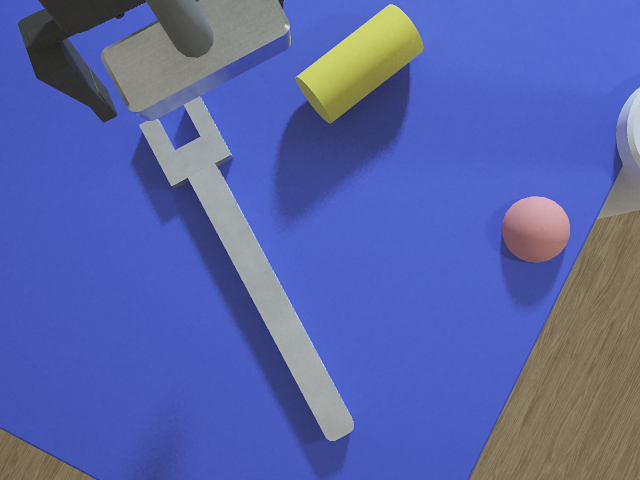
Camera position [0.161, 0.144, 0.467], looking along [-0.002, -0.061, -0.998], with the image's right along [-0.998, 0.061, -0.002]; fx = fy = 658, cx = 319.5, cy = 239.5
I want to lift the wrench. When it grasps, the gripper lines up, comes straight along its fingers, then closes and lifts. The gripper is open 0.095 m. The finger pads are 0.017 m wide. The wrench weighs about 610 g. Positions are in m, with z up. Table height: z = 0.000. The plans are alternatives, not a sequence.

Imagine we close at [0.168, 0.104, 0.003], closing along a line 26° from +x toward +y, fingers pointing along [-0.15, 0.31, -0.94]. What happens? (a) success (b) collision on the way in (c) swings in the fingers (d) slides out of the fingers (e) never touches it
b

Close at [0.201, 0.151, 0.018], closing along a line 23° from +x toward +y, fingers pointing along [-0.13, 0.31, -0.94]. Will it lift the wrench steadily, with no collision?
No.

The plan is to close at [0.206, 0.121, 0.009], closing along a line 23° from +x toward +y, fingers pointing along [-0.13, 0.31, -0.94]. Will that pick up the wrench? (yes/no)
yes
